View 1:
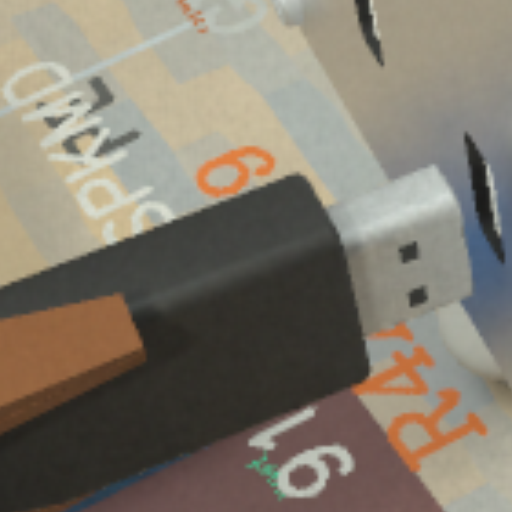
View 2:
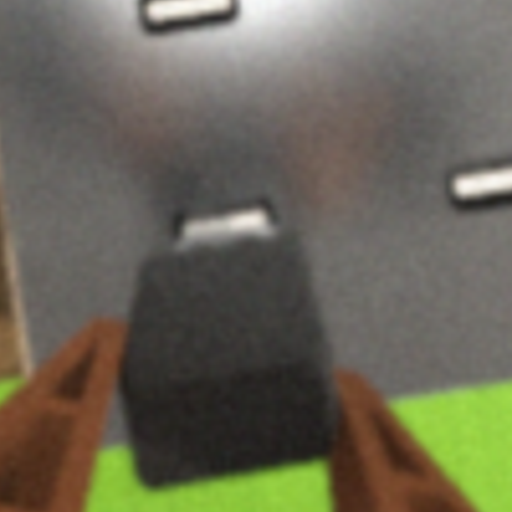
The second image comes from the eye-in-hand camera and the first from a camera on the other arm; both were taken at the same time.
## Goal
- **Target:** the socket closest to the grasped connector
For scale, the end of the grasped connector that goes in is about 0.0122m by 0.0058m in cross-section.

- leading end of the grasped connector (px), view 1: (455, 229)
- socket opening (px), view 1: (484, 199)
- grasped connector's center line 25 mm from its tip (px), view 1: (169, 343)
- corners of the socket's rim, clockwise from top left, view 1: (462, 123), (491, 170), (507, 273), (478, 226)
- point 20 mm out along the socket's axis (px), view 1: (259, 287)
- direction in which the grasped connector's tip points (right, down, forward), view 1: [0.91, -0.37, 0.21]
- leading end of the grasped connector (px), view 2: (227, 253)
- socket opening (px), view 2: (224, 228)
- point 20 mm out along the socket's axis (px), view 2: (224, 285)
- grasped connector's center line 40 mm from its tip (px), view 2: (228, 408)
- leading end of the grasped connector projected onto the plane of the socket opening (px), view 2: (227, 243)
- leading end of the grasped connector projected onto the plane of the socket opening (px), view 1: (494, 214)

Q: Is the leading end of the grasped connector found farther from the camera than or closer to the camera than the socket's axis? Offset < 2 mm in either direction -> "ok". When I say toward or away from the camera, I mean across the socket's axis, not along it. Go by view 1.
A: ok

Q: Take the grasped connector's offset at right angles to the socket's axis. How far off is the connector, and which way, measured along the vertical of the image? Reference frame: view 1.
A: 1 mm toward the bottom

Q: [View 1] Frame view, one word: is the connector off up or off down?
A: down

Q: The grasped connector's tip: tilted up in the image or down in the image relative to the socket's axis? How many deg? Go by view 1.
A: up, 0.2°

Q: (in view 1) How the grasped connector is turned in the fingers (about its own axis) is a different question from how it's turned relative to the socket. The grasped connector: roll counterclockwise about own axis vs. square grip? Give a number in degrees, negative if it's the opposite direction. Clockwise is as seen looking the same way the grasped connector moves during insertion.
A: +22.0

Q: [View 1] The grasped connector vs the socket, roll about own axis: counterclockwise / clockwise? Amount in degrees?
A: counterclockwise, 0.4°
